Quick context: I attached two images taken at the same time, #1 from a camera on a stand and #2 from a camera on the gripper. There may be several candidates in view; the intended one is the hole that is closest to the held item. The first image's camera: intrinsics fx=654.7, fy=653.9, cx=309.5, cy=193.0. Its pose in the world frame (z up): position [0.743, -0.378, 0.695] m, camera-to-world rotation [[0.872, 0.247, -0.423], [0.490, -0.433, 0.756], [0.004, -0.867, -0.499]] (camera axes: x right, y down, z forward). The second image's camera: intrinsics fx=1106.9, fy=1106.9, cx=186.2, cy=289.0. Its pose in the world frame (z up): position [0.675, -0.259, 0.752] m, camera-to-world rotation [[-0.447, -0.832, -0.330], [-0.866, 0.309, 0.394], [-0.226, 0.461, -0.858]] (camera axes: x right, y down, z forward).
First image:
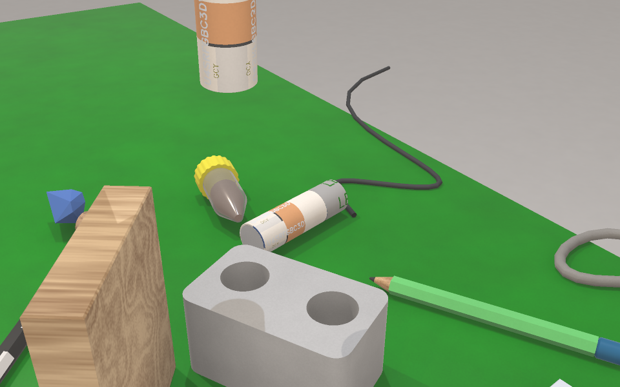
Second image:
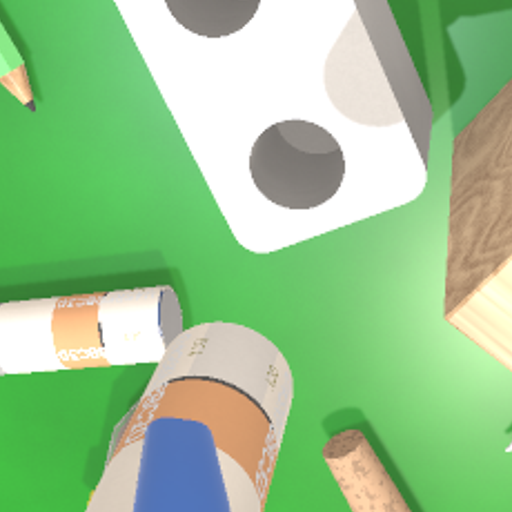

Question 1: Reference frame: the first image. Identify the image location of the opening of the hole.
(245, 276)

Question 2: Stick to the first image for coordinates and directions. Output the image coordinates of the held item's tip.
(229, 81)

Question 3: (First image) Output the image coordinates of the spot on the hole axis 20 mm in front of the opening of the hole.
(242, 237)

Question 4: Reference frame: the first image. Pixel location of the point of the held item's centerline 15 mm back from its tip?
(227, 42)

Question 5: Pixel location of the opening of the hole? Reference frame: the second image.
(296, 165)

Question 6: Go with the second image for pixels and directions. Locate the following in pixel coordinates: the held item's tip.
(225, 382)

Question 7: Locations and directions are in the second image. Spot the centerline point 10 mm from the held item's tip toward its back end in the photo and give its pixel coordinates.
(213, 415)

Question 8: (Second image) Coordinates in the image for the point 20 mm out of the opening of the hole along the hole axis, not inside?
(283, 200)

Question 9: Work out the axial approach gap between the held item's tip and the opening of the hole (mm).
89.2

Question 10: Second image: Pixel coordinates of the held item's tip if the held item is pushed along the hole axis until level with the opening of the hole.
(303, 168)

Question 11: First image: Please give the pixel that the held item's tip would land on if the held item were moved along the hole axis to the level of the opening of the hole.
(240, 276)

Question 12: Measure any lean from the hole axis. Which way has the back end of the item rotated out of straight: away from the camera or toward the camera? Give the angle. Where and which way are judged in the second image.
Toward the camera, 3°

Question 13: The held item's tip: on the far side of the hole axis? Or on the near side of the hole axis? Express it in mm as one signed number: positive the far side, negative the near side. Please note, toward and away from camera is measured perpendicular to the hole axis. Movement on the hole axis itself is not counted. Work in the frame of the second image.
0.1

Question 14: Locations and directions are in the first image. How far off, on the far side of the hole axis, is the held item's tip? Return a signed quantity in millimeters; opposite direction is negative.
-0.2

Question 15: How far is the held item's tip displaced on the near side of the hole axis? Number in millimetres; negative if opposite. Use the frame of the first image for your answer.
0.2
